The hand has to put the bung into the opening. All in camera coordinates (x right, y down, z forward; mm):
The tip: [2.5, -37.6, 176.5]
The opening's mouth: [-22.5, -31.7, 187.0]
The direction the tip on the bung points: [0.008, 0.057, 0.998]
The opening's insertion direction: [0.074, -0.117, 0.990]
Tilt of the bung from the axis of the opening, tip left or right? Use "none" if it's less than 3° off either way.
left
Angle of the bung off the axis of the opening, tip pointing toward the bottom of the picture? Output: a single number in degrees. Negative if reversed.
10
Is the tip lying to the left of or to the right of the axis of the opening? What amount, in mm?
25.7 mm right
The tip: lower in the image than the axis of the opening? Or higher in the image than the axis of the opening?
higher
